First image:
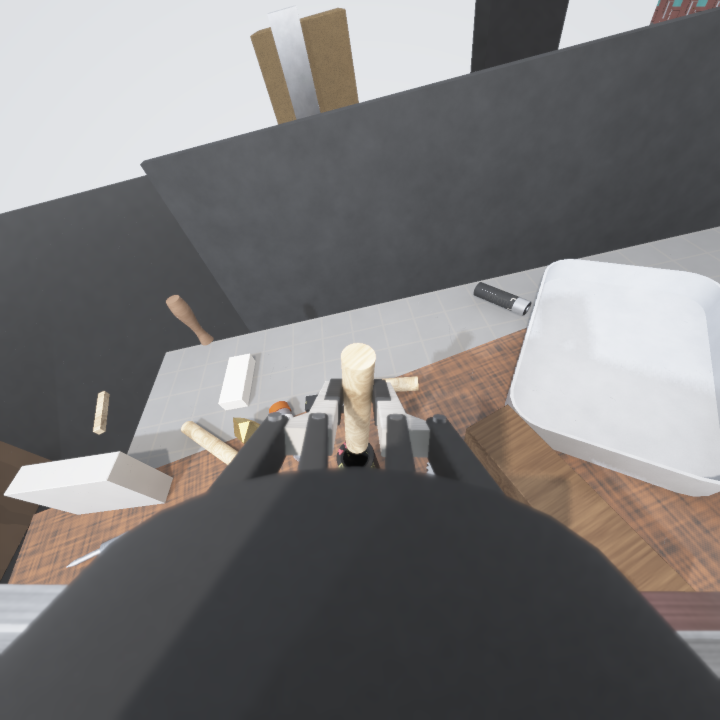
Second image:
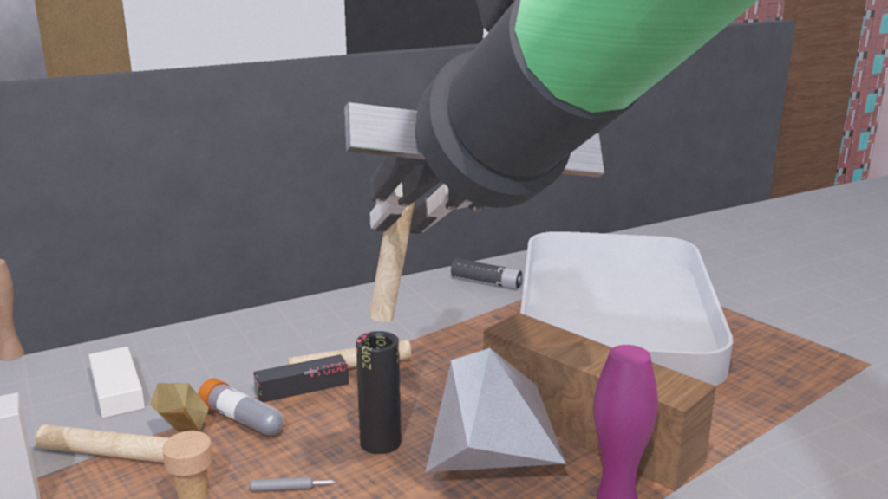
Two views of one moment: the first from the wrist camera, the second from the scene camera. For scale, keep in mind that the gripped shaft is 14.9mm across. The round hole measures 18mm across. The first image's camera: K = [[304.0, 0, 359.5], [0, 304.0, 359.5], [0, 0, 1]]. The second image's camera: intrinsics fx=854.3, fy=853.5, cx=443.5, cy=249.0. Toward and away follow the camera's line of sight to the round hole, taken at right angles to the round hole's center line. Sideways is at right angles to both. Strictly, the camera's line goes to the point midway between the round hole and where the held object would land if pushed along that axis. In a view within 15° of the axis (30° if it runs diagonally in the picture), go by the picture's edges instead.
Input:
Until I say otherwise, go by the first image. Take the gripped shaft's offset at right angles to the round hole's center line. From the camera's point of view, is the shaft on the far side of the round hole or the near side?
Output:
The far side
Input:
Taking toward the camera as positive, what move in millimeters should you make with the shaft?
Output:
1 mm
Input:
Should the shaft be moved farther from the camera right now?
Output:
No
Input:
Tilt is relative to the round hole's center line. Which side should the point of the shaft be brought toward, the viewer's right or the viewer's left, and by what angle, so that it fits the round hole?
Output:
The viewer's right, 10°
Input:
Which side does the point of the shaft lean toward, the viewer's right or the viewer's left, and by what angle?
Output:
The viewer's left, 10°
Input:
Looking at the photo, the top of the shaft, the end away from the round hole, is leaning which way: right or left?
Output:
right
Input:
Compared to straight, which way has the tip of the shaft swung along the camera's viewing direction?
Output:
Away from the camera
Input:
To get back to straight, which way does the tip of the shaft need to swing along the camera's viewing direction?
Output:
Toward the camera
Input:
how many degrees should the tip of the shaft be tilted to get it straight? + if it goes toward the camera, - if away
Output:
+5°
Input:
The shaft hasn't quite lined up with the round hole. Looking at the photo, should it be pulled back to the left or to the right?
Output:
It should be pulled back to the left.
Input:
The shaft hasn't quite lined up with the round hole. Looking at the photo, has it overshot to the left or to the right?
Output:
It has overshot to the right.
